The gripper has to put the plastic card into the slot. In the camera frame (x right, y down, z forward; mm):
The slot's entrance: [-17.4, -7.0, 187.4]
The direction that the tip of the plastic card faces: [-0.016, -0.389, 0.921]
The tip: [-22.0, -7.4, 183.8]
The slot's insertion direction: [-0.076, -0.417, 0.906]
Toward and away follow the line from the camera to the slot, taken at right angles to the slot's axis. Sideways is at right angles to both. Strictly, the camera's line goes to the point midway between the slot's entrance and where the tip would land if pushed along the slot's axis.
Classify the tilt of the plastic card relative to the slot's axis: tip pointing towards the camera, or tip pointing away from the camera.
away
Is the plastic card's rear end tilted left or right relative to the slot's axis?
left
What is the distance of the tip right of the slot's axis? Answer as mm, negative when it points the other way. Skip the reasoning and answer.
-5.0
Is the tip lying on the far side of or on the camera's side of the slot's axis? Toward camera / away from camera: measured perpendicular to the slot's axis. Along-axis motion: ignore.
camera's side
